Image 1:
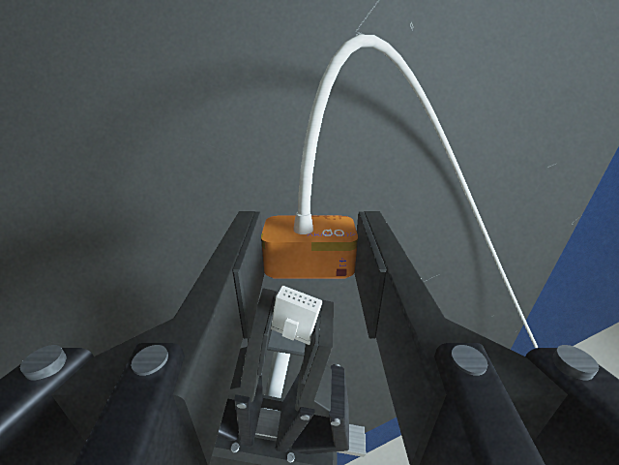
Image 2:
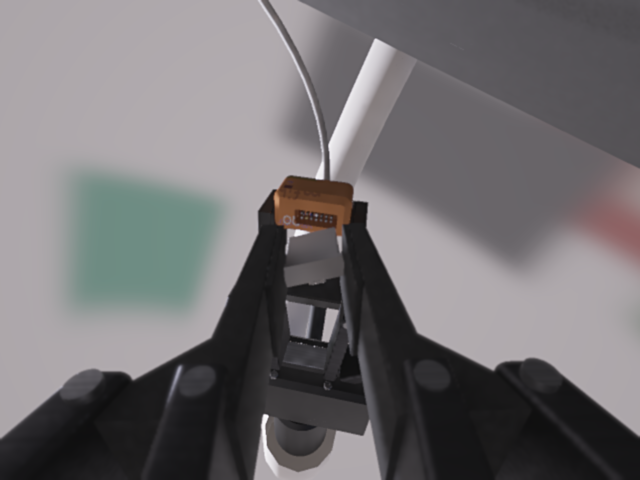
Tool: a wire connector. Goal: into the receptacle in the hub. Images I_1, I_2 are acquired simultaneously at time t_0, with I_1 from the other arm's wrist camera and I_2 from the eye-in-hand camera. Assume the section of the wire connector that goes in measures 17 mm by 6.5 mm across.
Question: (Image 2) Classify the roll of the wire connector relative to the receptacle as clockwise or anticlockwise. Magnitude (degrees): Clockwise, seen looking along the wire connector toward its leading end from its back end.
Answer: Anticlockwise, 17°
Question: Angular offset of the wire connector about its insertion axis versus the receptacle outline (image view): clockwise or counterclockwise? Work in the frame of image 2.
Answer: counterclockwise
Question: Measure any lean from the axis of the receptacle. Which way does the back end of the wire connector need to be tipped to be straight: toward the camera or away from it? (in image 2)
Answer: The back end needs to be tipped away from the camera.
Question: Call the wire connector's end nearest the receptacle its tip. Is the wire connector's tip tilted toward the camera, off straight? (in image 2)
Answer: No.
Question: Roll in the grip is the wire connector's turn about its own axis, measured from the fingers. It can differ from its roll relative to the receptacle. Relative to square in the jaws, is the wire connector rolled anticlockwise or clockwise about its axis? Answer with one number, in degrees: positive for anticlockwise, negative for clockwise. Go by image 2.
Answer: 13
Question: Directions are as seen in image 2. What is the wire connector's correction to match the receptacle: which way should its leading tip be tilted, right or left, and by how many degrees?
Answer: Right, 9 degrees
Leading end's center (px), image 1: (299, 298)
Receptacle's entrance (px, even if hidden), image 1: (303, 268)
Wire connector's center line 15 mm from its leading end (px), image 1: (293, 322)
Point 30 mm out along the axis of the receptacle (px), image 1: (304, 328)
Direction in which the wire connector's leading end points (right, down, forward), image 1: [0.18, -0.79, -0.59]
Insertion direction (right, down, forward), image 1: [0.00, -0.87, -0.49]
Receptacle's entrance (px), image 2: (315, 219)
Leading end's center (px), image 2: (313, 239)
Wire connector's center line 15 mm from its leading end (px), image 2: (313, 261)
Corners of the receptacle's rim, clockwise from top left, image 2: (294, 208), (337, 215), (336, 229), (294, 223)
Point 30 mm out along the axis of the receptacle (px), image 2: (298, 267)
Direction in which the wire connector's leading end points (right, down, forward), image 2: [-0.03, -0.47, 0.88]
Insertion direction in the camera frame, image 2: [0.17, -0.56, 0.81]
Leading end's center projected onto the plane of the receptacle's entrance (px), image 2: (319, 220)
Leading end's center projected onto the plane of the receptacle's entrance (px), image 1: (298, 268)
